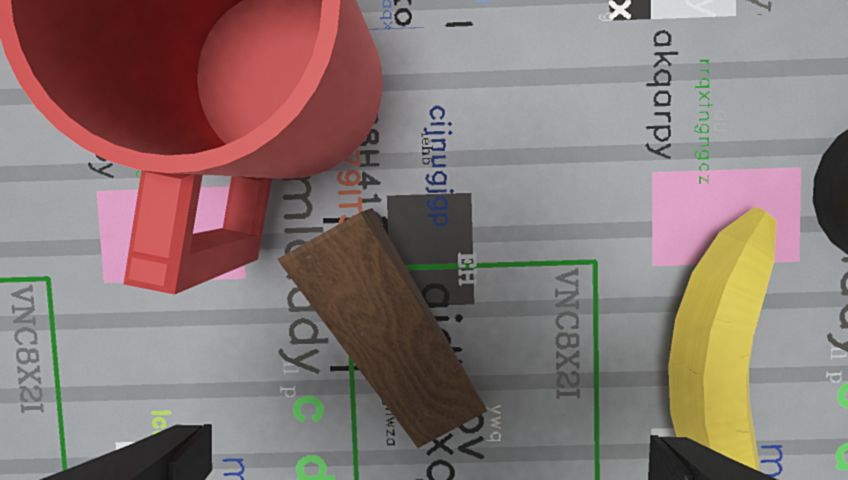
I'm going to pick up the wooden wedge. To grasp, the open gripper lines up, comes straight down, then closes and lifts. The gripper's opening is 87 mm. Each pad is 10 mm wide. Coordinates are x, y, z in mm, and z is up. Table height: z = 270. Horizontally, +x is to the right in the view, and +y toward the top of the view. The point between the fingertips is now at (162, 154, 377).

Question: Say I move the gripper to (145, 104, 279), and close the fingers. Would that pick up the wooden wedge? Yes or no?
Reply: No

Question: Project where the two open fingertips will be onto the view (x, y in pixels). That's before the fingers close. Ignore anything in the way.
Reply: (265, 465) and (503, 471)

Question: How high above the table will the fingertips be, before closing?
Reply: 9 mm

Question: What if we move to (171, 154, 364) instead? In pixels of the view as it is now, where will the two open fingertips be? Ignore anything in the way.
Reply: (273, 422) and (667, 432)

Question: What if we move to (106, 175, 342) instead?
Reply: (44, 309) and (383, 317)
